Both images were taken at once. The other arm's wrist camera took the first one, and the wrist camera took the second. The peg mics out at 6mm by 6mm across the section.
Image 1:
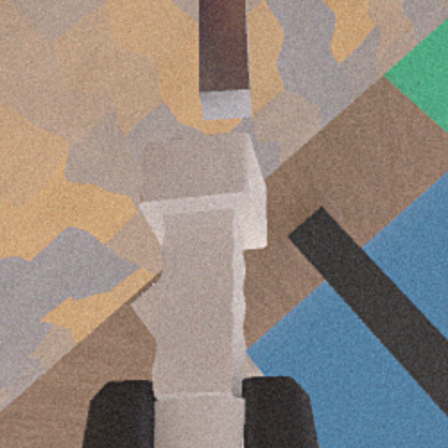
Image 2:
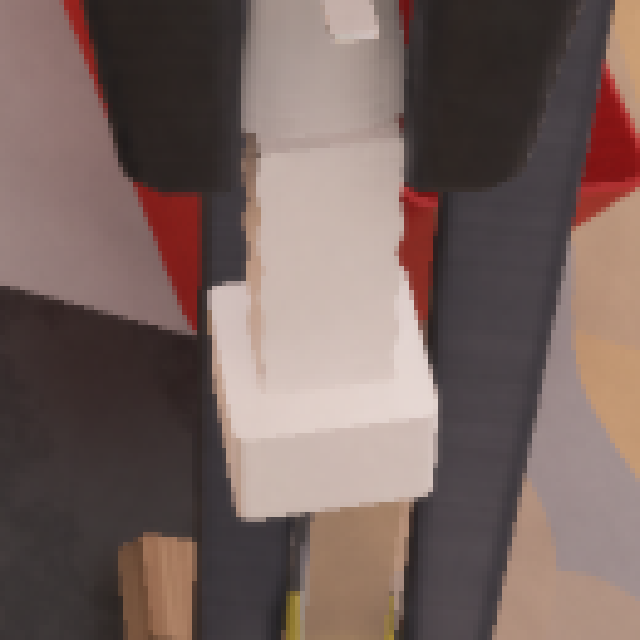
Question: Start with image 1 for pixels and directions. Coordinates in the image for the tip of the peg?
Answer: [226, 105]

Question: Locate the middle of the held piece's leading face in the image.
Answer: [206, 165]

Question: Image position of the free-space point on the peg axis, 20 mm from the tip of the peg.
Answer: [230, 258]

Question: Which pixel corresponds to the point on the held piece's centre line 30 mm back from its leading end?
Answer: [198, 420]

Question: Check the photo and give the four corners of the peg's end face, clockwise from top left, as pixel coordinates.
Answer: [199, 92], [249, 89], [252, 117], [204, 120]

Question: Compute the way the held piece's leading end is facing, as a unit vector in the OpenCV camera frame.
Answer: [0.04, -0.78, 0.63]

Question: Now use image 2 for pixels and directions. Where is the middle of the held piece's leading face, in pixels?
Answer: [320, 433]

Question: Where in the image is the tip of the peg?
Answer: [356, 449]

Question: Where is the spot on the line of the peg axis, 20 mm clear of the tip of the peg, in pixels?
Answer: [372, 266]

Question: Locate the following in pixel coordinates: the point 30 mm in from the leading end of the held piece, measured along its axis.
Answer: [322, 86]

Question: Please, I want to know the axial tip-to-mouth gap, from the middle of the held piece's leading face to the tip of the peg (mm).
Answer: 6.5 mm

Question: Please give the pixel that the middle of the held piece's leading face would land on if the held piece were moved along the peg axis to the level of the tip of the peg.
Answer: [317, 487]

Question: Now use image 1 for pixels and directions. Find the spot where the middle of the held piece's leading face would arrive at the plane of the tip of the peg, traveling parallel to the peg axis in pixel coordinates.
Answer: [206, 120]

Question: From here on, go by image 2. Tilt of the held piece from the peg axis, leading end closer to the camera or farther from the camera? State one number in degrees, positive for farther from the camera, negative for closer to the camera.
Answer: -4

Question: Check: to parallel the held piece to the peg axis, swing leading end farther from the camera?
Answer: Yes

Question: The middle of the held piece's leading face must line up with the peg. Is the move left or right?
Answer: Right

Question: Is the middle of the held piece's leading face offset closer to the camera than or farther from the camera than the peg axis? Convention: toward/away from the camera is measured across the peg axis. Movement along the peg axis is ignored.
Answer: Closer

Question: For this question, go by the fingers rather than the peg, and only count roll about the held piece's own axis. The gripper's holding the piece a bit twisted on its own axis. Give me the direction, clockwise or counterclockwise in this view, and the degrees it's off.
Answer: Counterclockwise, 8°

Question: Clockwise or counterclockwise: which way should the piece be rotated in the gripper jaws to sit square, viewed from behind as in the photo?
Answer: Clockwise

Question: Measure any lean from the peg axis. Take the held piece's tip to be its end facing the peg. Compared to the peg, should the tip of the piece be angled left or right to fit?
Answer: Left.

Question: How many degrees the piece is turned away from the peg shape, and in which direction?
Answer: 8° counterclockwise

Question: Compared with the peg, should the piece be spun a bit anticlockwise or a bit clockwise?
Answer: clockwise

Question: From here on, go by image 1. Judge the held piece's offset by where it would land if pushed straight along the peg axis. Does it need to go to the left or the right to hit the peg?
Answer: right

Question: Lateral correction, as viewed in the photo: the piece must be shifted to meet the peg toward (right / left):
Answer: Right
